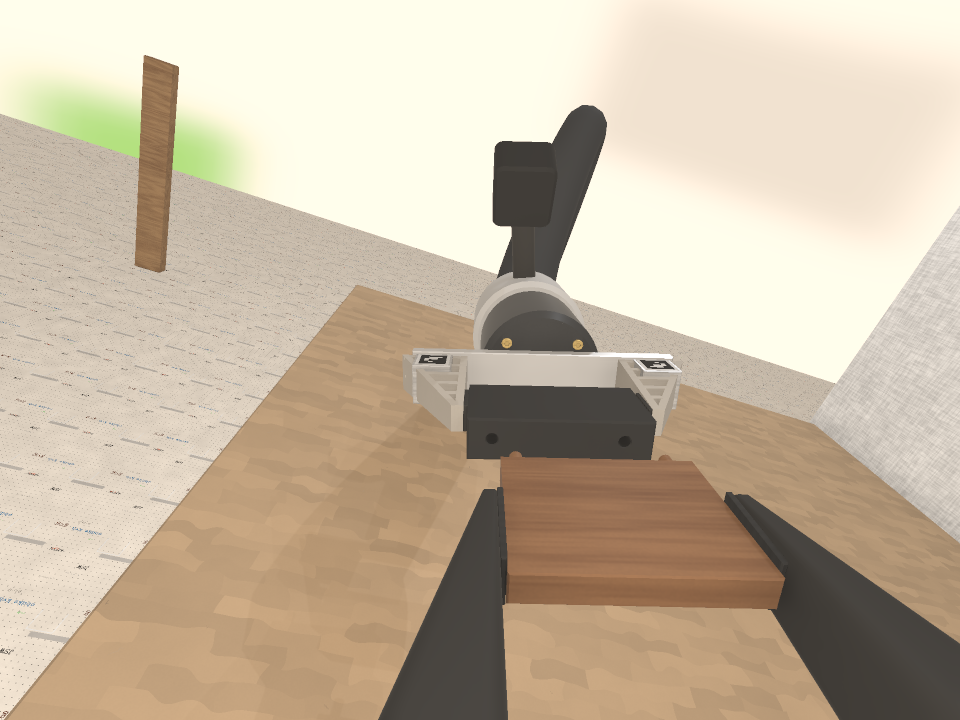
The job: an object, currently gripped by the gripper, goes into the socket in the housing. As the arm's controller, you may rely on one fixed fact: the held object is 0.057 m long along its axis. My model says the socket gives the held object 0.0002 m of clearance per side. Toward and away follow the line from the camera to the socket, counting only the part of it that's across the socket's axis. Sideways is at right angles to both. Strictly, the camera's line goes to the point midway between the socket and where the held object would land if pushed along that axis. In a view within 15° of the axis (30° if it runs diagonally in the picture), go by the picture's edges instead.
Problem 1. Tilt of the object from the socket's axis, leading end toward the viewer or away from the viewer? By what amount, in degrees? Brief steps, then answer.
If it were straight, the object would be seen about 31° from end-on
It's seen about 31° from end-on
Its tail end leans 31 - 31 = 0°
Final answer: 0°
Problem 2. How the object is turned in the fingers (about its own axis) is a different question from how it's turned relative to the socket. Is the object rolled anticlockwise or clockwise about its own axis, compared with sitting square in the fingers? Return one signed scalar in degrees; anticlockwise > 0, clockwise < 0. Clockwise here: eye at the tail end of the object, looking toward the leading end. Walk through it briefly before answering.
Across its leading end, its midline runs from [509, 455] to [670, 459]
Square in the fingers, that would run from [509, 455] to [670, 459]
So it's rolled about 0°
Final answer: 0
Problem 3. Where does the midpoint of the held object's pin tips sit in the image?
[589, 457]
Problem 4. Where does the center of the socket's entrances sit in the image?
[558, 440]
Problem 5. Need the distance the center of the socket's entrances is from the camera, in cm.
18.0 cm
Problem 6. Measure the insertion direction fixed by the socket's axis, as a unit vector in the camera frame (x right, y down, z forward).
[0.00, -0.32, 0.95]
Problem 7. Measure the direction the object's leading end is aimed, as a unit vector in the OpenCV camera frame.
[0.00, -0.32, 0.95]
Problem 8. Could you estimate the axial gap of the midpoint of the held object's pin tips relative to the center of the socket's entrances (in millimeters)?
18.2 mm
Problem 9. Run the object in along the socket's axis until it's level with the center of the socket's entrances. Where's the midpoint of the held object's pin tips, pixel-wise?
[579, 432]
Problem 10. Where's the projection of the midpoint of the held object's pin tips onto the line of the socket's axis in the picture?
[566, 466]
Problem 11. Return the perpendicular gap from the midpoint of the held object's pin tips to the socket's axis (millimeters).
7.9 mm
